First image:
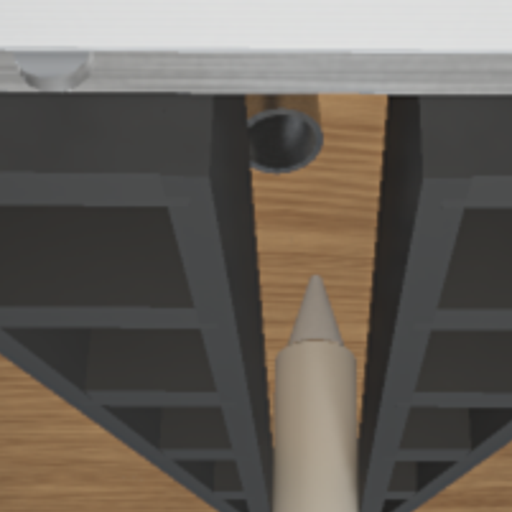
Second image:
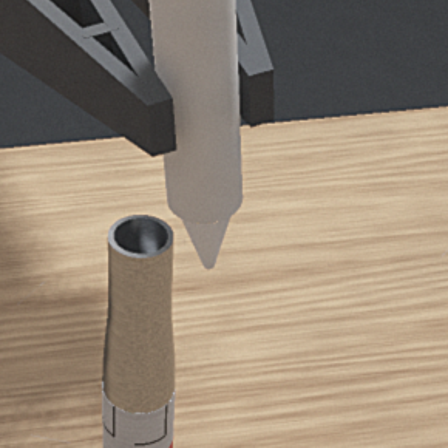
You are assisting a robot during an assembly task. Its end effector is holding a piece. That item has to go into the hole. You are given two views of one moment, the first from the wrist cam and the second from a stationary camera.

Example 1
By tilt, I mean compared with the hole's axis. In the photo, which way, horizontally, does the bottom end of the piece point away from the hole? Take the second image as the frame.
Right

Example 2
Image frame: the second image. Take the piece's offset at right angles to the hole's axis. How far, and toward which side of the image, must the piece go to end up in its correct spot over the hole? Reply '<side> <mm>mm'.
left 15mm

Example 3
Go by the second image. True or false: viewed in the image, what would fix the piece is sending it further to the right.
False

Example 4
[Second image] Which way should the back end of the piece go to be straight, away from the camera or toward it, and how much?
Away from the camera, 2 degrees.

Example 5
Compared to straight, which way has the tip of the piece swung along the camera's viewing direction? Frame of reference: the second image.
Away from the camera

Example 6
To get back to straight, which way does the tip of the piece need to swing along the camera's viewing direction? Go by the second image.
Toward the camera

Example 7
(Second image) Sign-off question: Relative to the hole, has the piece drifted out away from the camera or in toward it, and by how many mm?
In toward the camera, 21 mm

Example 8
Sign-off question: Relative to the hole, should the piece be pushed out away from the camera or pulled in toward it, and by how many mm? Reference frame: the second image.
Out away from the camera, 21 mm
